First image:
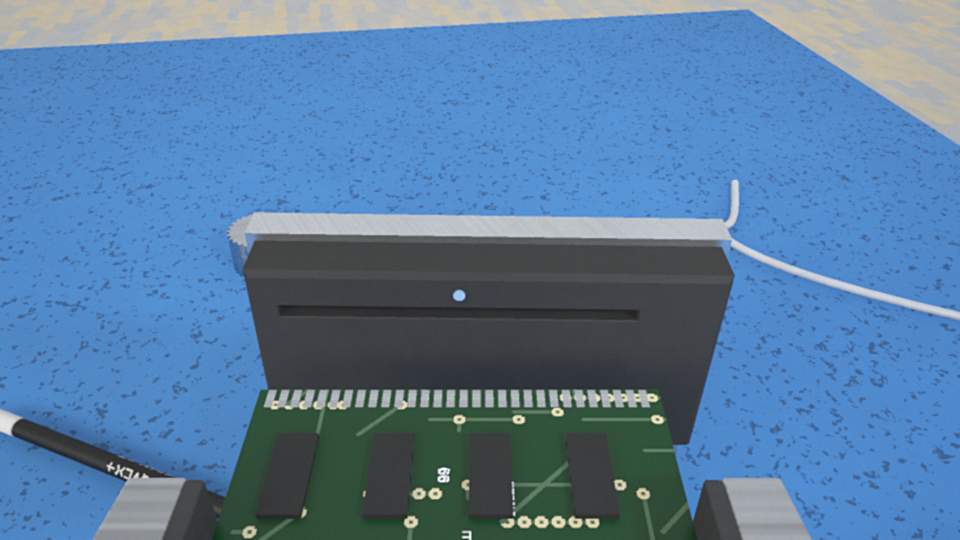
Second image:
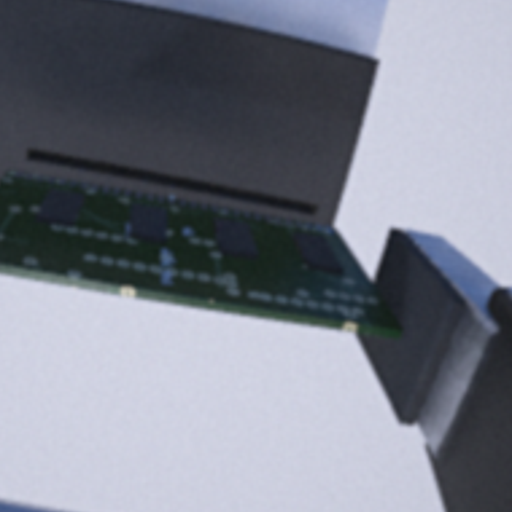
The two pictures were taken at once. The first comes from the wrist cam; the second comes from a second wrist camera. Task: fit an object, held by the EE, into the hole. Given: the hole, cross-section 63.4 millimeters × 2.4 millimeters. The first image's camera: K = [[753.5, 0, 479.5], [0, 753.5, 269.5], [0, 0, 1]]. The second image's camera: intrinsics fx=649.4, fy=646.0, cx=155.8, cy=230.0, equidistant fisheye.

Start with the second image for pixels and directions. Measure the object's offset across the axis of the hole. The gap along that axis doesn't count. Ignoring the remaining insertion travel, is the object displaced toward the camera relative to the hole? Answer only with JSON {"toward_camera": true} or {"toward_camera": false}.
{"toward_camera": true}
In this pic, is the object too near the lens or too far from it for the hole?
Too near
